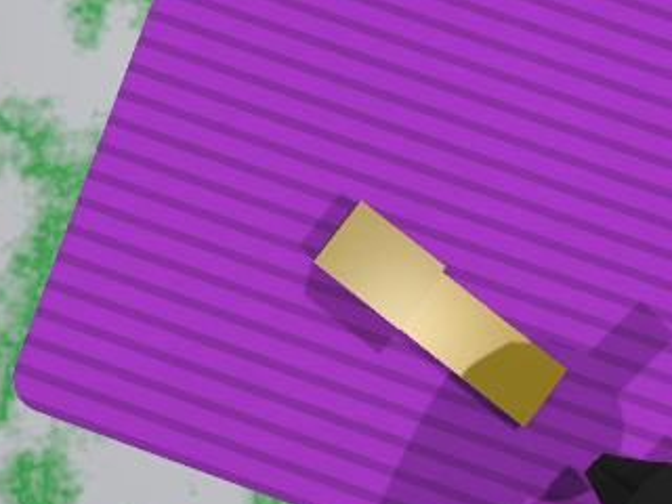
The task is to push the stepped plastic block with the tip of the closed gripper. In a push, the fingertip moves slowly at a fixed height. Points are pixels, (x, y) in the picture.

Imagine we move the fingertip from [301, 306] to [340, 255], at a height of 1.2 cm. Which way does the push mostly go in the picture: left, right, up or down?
up

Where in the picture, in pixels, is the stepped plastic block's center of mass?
[407, 288]

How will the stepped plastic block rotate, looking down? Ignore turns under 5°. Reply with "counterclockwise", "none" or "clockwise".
clockwise
